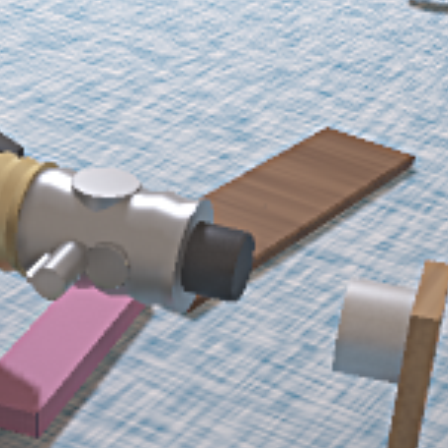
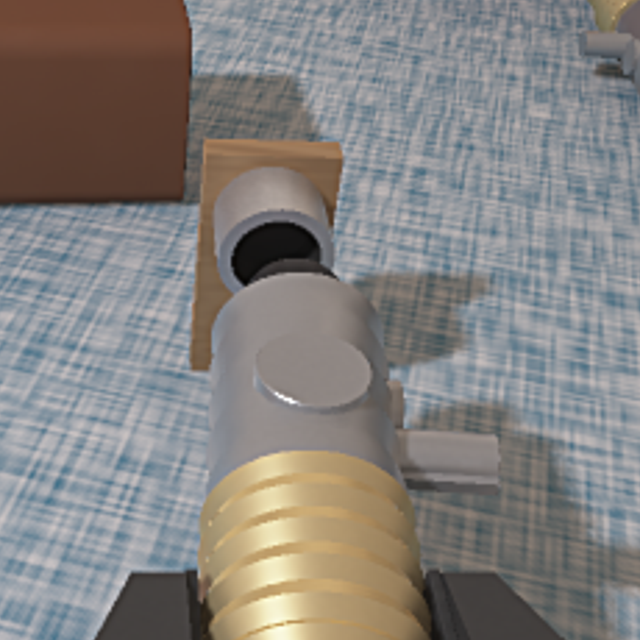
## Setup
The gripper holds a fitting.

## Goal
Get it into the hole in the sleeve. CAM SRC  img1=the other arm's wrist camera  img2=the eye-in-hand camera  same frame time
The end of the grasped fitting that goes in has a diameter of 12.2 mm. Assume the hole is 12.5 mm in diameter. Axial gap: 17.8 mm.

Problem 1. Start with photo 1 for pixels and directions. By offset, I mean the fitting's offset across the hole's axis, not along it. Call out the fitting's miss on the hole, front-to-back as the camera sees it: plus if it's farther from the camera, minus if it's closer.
-3 mm
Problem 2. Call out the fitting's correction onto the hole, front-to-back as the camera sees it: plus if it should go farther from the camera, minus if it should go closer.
+3 mm
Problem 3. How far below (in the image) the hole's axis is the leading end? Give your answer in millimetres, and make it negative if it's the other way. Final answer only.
-6
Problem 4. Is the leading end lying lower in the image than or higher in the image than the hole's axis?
higher
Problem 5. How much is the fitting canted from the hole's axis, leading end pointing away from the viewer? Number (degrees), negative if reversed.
-4.1
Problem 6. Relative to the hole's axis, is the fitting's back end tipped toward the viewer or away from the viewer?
away
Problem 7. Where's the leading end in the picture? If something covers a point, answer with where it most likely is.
(243, 268)
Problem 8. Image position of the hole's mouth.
(343, 324)
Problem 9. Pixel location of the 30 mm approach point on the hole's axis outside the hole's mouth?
(170, 290)
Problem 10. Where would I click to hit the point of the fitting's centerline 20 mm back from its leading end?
(132, 242)
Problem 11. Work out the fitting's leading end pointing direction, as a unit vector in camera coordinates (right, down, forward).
[0.94, 0.24, -0.24]
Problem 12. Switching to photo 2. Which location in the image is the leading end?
(294, 297)
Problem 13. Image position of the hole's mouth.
(276, 259)
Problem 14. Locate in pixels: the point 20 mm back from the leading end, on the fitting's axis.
(300, 407)
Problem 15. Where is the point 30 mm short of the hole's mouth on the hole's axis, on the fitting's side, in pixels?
(302, 407)
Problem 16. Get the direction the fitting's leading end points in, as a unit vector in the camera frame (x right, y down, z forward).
[0.04, -0.62, 0.79]
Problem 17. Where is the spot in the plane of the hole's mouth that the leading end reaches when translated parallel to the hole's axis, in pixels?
(279, 217)
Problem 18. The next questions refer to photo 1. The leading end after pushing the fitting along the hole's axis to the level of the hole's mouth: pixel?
(348, 288)
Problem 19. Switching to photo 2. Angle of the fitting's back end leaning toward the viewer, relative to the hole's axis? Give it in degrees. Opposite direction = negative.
+1.4
